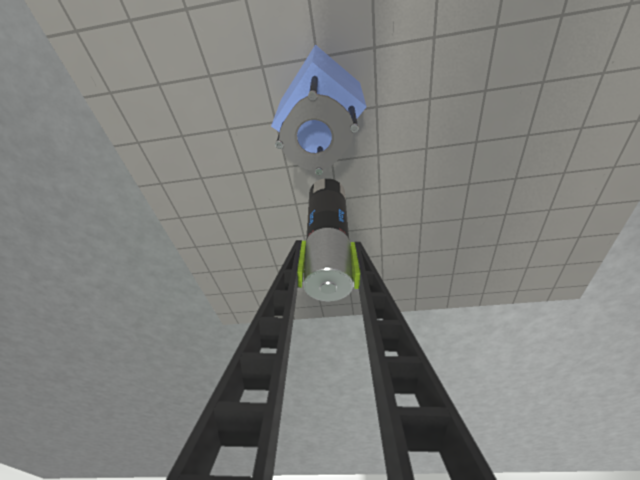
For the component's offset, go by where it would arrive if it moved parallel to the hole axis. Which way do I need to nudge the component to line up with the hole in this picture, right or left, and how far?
Left, 9.6 mm

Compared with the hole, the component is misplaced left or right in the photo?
Right

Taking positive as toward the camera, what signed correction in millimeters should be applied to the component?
+14.0 mm

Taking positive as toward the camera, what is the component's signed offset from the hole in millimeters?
-14.0 mm
